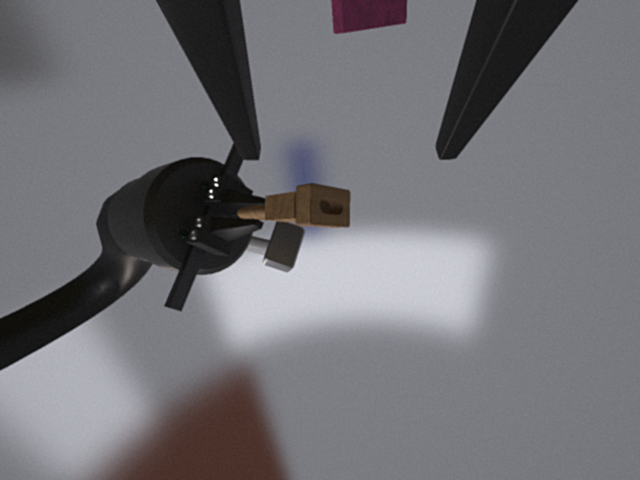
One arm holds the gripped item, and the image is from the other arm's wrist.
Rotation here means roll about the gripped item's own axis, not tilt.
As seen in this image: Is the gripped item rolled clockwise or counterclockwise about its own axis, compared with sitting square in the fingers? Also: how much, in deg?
22.3 deg counterclockwise
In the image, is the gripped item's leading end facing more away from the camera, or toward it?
Toward
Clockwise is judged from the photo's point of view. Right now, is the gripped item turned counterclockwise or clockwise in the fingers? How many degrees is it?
22.3 deg counterclockwise
